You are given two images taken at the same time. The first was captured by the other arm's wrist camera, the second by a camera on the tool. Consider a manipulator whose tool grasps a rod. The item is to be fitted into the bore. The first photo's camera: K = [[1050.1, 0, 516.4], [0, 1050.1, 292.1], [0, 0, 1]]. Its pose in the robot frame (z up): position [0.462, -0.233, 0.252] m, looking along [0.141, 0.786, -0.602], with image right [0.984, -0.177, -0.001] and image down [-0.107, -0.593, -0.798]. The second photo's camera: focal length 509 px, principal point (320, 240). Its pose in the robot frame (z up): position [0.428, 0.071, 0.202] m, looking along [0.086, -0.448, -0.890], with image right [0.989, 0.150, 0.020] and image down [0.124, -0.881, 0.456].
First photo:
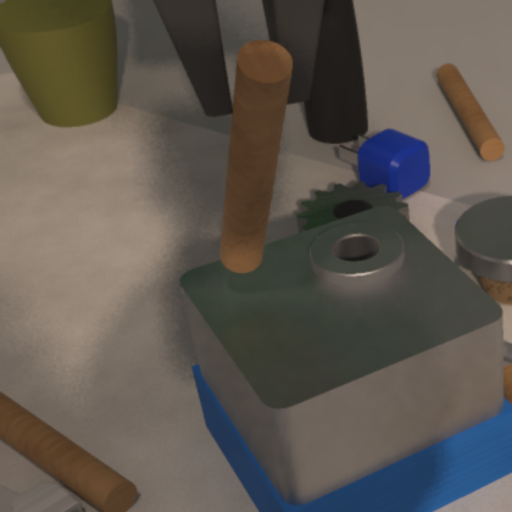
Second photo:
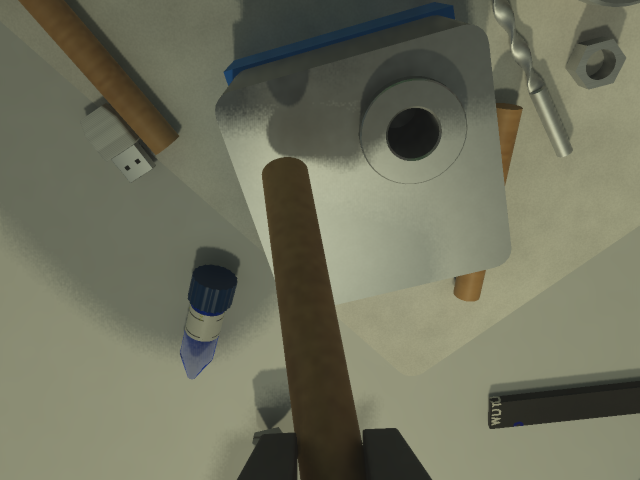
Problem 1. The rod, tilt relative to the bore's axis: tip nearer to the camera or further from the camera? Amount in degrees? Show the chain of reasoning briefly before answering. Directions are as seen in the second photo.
Tip at (285, 173)
50 mm back along its center line: (314, 355)
If it were straight, that would be at (272, 273)
The difference has a component of 108.1 px further from the camera
At about 4.5 px/mm, that's 108.1 / 4.5 = 24.0 mm
Its rear end leans asin(24.0 / 50) = 29° that way, so its tip points nearer to the camera
Answer: 29° nearer
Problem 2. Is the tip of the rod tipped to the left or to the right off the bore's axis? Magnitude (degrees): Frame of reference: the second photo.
1° left
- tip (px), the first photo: (241, 254)
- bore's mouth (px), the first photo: (356, 247)
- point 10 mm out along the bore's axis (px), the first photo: (353, 220)
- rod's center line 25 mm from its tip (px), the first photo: (246, 209)
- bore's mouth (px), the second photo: (413, 134)
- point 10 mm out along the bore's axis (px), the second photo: (421, 145)
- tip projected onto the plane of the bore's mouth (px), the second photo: (286, 161)
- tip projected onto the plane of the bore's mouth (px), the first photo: (246, 282)
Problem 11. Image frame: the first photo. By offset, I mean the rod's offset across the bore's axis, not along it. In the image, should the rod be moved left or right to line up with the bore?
Right
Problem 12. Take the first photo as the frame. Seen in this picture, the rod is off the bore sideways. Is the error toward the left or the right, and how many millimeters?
Toward the left, 33.8 mm
